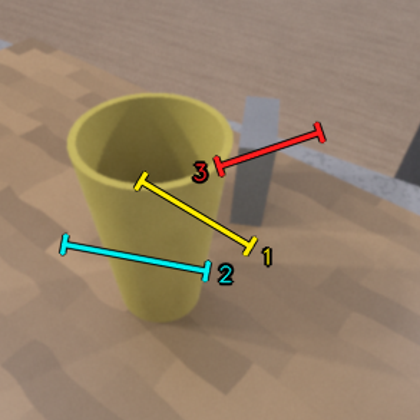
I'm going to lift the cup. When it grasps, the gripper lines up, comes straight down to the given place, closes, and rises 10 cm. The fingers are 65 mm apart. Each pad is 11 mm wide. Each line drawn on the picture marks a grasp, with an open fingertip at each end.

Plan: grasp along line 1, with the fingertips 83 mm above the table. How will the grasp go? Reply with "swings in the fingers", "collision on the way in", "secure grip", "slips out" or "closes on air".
secure grip
